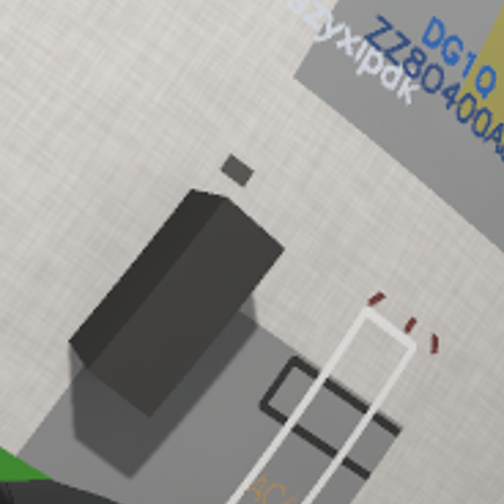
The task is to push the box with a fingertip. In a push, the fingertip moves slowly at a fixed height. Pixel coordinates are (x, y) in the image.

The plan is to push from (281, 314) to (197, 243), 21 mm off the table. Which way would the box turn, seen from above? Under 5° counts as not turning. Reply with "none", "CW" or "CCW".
CCW
